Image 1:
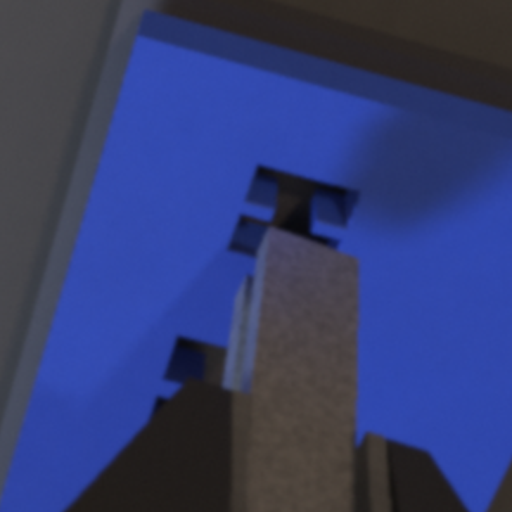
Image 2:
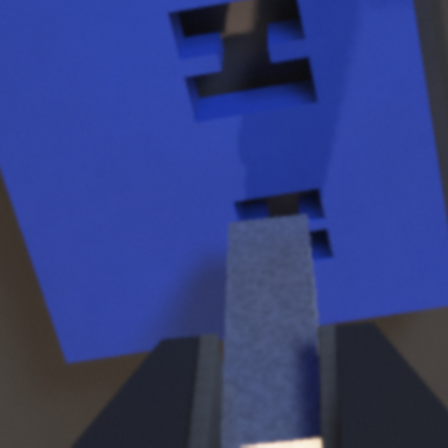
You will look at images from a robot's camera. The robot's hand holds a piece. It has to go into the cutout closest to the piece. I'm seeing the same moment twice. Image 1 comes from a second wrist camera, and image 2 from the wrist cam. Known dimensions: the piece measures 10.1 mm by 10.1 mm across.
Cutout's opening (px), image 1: (293, 221)
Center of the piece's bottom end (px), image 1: (296, 278)
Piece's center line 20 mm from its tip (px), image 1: (285, 415)
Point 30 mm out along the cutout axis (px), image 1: (288, 416)
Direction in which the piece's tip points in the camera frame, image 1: [0.05, -0.44, 0.90]
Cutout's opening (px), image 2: (283, 230)
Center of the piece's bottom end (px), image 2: (272, 251)
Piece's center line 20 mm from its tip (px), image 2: (274, 356)
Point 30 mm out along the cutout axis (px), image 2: (283, 394)
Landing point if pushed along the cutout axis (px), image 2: (272, 219)
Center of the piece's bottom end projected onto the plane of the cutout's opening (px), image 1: (297, 239)
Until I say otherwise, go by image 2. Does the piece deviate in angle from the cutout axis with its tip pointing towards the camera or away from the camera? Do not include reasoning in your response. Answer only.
Away
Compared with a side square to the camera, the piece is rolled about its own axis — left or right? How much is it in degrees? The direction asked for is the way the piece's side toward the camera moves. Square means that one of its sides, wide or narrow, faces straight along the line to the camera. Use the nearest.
5 degrees left
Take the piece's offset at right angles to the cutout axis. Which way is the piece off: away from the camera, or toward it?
toward
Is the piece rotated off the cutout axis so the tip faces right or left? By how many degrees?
1 degree left
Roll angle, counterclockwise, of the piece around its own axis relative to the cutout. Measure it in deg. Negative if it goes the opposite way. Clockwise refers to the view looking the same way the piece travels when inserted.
-4
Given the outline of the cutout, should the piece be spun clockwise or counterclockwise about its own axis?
Counterclockwise
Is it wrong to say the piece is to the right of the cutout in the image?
Yes
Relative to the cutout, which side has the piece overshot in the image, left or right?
Left
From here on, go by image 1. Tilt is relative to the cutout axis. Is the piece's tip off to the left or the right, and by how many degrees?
The right, 2°
